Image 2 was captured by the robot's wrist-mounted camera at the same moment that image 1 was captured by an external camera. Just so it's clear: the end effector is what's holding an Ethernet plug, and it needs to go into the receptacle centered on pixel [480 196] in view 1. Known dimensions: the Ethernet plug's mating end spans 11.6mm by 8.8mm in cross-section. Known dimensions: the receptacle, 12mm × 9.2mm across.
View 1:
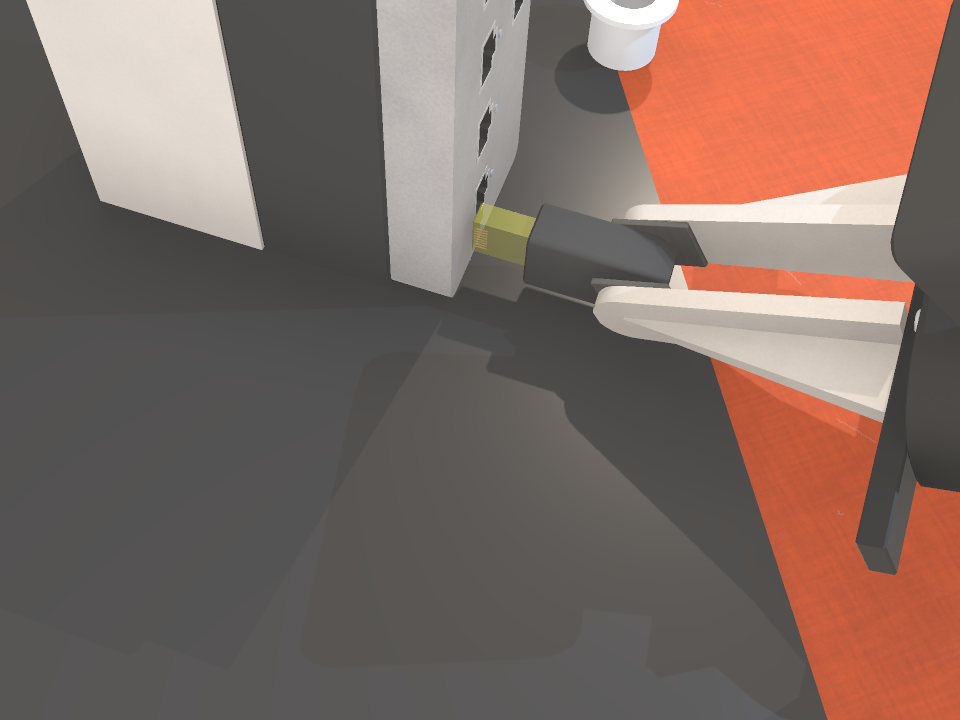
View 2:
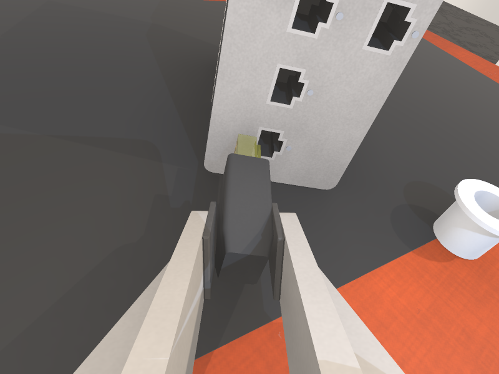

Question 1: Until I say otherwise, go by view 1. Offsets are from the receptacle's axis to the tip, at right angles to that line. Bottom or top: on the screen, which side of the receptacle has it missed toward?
bottom
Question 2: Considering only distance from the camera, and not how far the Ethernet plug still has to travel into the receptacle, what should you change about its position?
Move it farther from the camera
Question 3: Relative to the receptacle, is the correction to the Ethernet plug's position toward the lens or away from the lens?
Away from the lens
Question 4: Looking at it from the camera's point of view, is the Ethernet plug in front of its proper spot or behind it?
front
